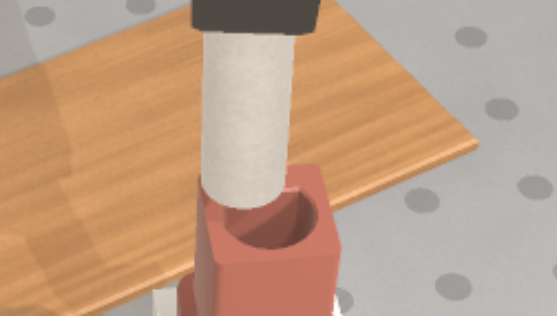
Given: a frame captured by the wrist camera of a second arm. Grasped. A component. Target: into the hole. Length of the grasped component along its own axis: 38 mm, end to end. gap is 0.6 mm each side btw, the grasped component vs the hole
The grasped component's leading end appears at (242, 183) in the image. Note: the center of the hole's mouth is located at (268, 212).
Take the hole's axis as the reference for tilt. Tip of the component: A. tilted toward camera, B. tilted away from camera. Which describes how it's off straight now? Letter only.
A
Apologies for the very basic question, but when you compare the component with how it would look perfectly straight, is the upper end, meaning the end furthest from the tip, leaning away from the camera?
Yes
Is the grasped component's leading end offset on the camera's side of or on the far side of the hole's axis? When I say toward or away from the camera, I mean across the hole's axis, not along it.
camera's side
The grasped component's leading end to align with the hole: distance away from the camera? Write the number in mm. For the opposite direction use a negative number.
1.7
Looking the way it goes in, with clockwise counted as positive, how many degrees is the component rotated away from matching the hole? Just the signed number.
+11
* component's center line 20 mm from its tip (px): (248, 42)
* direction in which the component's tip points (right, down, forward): [0.08, 0.68, 0.73]
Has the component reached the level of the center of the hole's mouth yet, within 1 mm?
no
